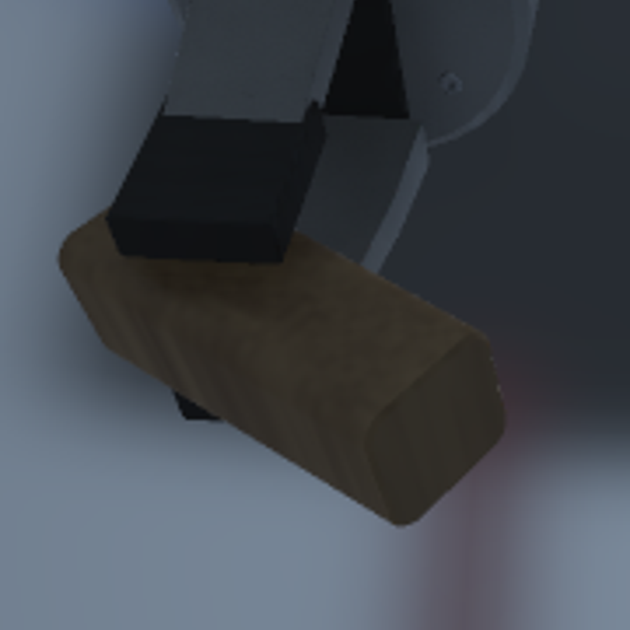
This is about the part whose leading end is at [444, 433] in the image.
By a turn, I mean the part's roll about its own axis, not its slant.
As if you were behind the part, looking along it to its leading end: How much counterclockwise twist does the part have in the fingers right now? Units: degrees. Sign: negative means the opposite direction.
-5

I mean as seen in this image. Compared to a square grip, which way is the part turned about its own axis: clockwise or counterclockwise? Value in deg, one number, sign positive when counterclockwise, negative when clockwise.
5

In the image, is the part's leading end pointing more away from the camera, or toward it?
Toward
